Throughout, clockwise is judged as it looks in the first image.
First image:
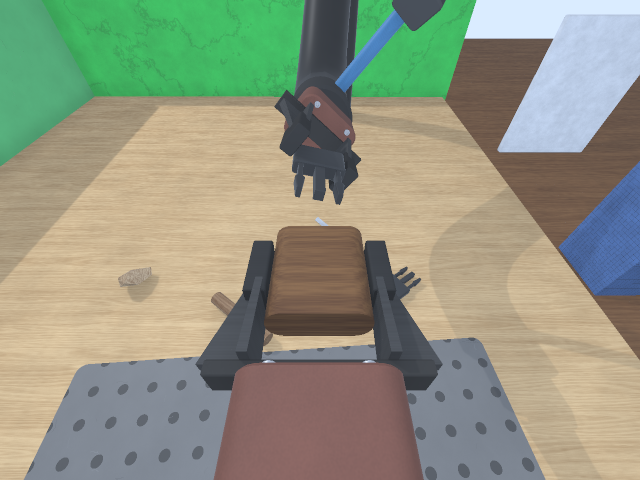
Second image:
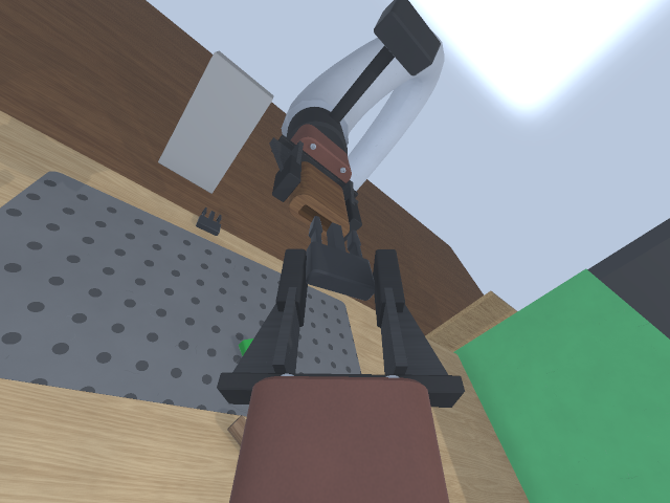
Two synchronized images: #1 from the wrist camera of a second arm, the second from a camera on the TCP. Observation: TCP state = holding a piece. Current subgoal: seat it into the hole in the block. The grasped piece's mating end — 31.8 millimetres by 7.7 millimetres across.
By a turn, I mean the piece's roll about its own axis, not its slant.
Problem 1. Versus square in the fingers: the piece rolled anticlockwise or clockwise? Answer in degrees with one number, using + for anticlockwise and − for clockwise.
27.7
